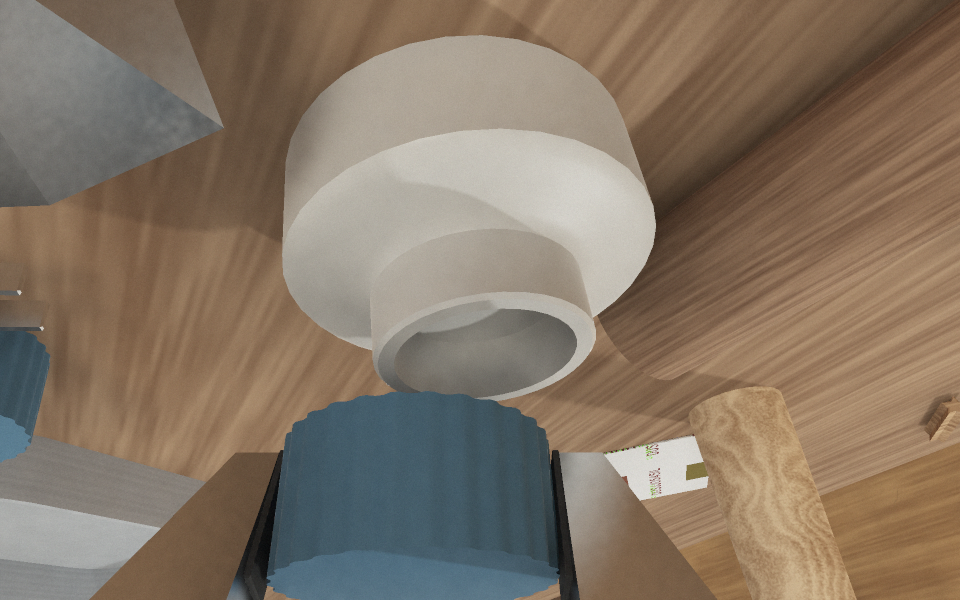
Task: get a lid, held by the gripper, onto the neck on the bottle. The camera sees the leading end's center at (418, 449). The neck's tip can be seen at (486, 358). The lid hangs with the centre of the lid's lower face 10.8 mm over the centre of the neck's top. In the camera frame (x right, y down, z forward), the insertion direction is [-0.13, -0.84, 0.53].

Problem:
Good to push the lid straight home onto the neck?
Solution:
Not yet. Swing the lid's back end 5.2° right, pivoting on its leading end. Move the lid 12.9 mm right and 9.2 mm to the near side. Then guide it straight on.
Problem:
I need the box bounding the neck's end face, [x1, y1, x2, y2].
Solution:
[378, 298, 592, 404]
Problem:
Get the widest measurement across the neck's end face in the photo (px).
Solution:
215
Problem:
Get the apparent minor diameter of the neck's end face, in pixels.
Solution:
101
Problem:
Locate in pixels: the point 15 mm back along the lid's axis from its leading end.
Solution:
(417, 541)
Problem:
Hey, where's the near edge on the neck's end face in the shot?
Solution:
(485, 300)
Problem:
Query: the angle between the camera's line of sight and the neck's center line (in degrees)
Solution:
62.4
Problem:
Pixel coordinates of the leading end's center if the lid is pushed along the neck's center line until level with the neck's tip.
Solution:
(413, 391)
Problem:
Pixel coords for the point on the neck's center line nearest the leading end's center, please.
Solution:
(495, 418)
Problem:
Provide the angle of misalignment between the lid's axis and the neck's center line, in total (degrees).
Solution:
5.5
